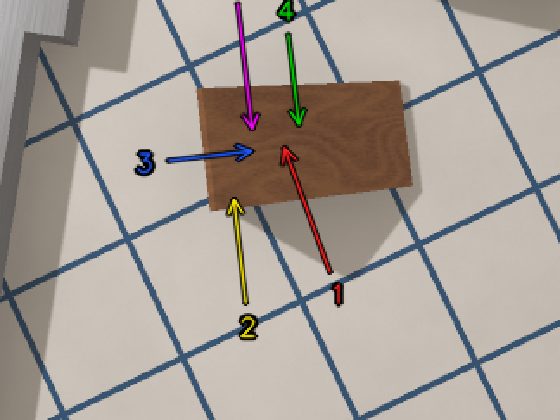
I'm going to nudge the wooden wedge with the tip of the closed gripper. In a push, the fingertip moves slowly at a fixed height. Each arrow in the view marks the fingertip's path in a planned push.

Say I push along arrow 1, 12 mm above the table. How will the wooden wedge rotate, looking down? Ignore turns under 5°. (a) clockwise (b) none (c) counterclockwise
b
